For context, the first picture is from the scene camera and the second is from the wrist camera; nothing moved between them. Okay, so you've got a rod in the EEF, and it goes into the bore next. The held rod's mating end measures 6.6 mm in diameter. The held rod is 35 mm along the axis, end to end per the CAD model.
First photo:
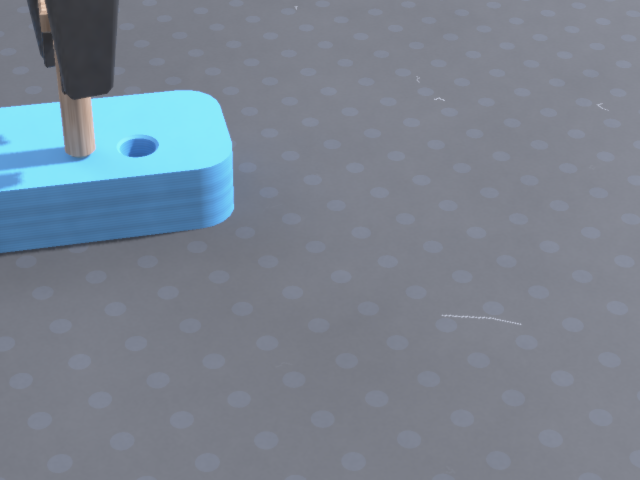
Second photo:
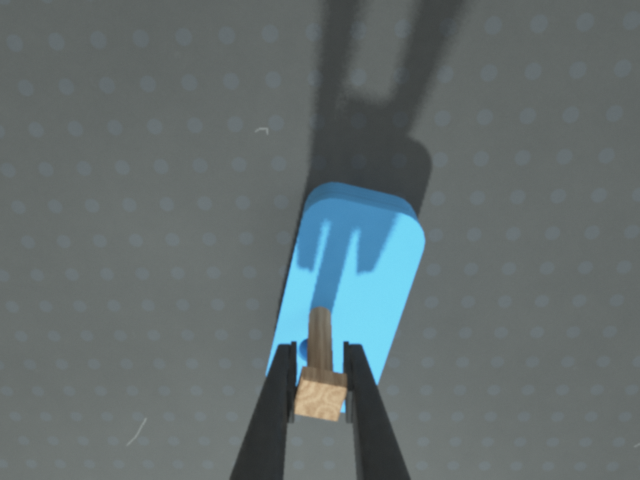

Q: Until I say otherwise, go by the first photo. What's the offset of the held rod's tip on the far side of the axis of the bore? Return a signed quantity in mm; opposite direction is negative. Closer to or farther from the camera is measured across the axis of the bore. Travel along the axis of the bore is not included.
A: -1
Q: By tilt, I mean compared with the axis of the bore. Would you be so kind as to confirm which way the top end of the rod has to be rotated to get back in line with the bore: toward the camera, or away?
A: Toward
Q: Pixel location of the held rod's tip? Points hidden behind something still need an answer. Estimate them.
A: [80, 152]
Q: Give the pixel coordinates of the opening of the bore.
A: [137, 145]
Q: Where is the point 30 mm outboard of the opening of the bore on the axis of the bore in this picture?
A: [126, 21]
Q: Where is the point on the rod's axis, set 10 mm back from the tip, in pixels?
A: [76, 111]
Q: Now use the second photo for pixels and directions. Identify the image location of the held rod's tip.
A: [319, 314]
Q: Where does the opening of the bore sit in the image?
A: [312, 349]
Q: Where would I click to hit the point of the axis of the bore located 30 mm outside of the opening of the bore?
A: [305, 422]
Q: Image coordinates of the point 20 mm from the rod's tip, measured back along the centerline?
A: [319, 358]
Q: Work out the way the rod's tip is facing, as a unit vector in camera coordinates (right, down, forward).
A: [0.00, -0.40, 0.92]
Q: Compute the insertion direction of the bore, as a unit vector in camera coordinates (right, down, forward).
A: [0.04, -0.37, 0.93]
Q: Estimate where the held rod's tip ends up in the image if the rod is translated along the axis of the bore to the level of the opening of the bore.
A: [319, 314]
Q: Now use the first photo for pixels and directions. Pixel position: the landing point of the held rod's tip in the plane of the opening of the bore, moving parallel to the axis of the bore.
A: [80, 153]
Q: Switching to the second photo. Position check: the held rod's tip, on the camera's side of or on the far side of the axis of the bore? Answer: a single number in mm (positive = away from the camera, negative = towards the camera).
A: -12
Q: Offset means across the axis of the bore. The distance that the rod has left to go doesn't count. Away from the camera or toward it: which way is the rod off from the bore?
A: toward
